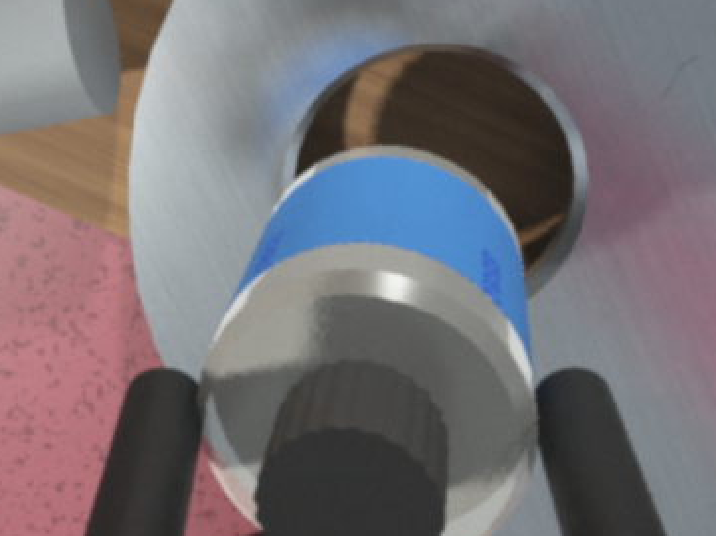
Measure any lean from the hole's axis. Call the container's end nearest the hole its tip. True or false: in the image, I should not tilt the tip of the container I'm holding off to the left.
False
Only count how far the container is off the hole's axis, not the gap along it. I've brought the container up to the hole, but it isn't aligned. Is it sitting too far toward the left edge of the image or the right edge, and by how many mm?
The left edge, 9.1 mm
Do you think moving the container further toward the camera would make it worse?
No
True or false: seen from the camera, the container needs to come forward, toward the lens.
True
